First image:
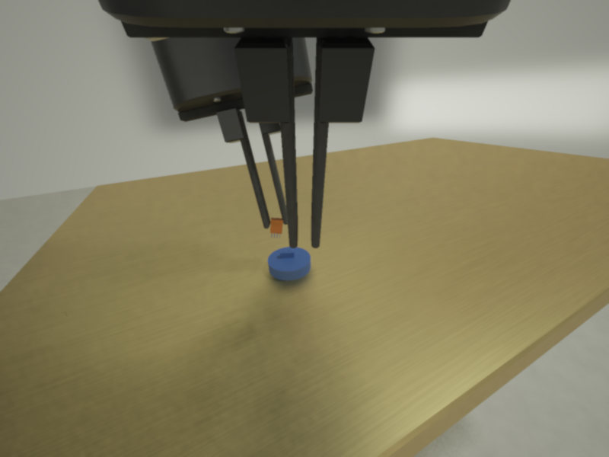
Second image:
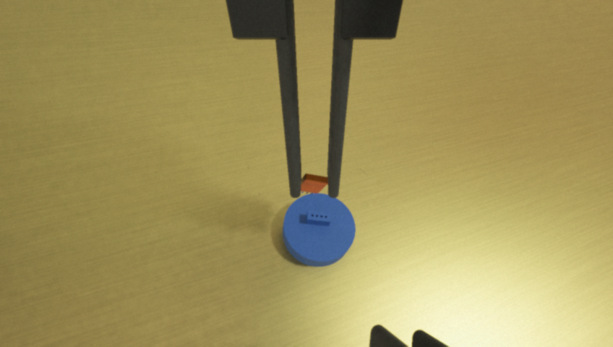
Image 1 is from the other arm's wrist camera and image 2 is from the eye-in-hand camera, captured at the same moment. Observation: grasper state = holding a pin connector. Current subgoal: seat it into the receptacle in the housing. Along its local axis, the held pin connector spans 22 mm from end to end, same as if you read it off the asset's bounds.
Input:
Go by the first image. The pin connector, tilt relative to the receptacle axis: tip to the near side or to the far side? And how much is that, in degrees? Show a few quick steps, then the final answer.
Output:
If it were straight, the pin connector would be seen about 61° from end-on
It's seen about 51° from end-on
Its tail end leans 61 - 51 = 10° to the near side, so its tip points to the far side
So: far side, 10°

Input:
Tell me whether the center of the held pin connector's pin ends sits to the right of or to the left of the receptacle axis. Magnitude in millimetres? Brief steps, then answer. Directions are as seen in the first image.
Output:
Tip at (275, 237), receptacle at (287, 251)
Gap along the axis ≈ 11.8 mm
Pushed straight in, it lands at (276, 247)
Its miss has a component of 9.9 px left
Scale that way ≈ 1.03 px/mm
Offset = 9.9 / 1.03 = 9.6 mm
So: left, 9.6 mm

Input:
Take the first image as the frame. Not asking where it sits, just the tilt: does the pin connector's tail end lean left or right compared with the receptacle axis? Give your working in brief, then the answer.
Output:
Tip at (275, 237)
20 mm back along its center line: (277, 220)
If it were straight, that would be at (273, 218)
The difference has a component of 3.2 px right
At about 1.09 px/mm, that's 3.2 / 1.09 = 2.9 mm
Its tail end leans asin(2.9 / 20) = 8° that way, so its tip points left
So: right

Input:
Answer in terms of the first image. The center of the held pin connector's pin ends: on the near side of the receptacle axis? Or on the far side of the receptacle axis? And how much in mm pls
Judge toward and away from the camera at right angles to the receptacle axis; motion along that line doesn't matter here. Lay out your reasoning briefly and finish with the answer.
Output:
The first image: tip at (275, 237), receptacle at (287, 251)
The second image: tip at (304, 192), receptacle at (319, 216)
Let g be the gap along the axis, d the offset away from the first image's camera, and s the offset to the right in the first image
s ≈ -9.6 mm
In the first image it looks 14.2 mm out along the axis: 0.84 g + 0.54 d + 0.01 s = 14.2
In the second image it looks 8.6 mm out along the axis: 0.44 g + 0.83 d + 0.35 s = 8.6
Solving: g = 11.8 mm, d = 8.2 mm
So: far side, 8.2 mm
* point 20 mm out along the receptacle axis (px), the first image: (285, 233)
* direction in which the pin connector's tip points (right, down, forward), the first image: [-0.13, 0.80, 0.59]
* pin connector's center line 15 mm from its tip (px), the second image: (312, 183)
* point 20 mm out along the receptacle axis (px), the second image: (325, 199)
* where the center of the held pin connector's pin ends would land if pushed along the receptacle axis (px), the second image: (301, 202)
